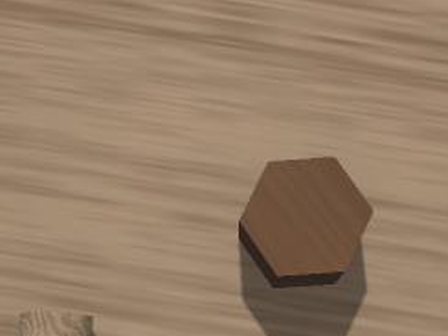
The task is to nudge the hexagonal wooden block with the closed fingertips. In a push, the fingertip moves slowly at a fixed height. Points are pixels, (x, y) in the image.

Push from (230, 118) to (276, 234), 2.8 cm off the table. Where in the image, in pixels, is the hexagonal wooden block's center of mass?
(302, 225)

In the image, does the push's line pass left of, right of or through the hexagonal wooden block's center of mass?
Left of it

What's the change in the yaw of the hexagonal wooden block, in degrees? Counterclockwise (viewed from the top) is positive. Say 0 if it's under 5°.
24
